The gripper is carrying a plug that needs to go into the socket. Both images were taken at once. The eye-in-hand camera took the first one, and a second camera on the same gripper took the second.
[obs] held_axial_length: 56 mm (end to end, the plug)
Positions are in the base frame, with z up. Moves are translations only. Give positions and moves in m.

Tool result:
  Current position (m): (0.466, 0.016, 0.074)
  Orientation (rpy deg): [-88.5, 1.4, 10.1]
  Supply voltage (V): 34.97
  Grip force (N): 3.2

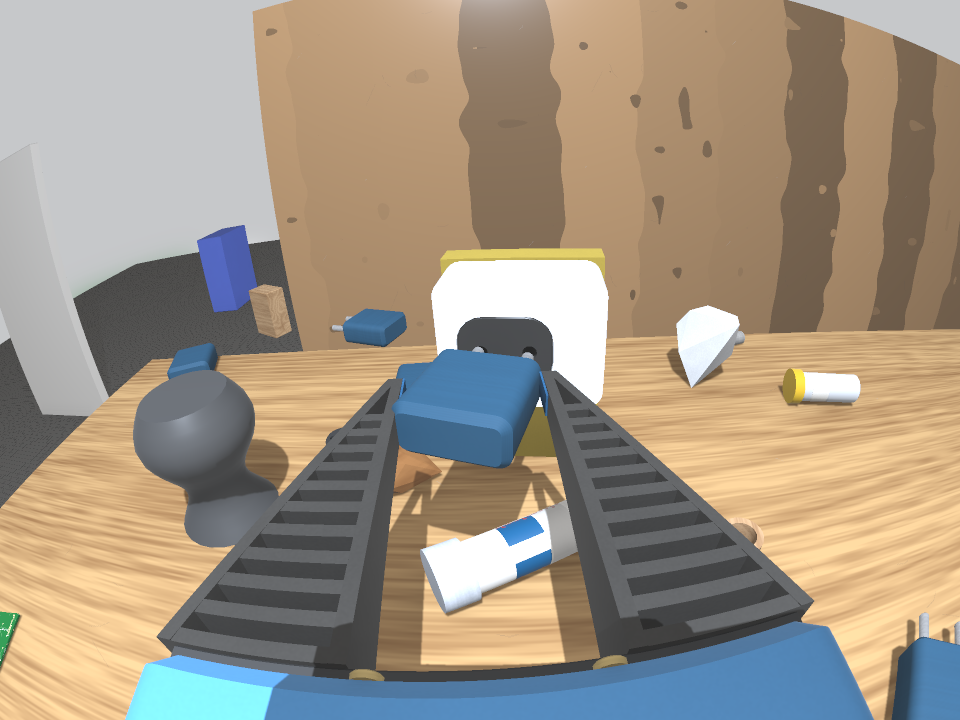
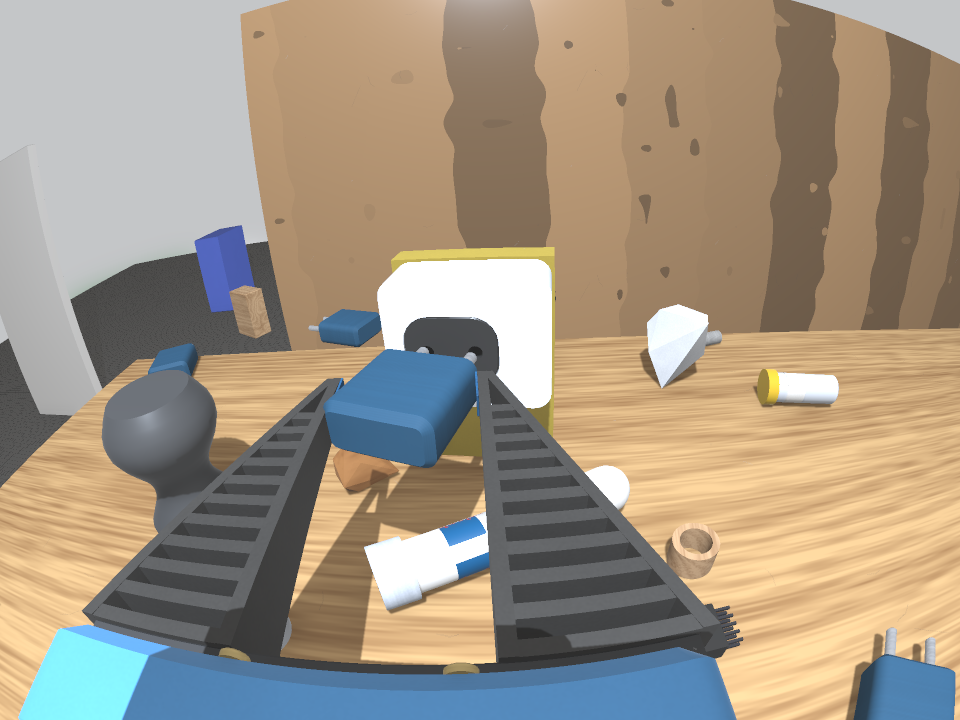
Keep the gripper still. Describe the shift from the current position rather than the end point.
(0.000, 0.000, 0.000)
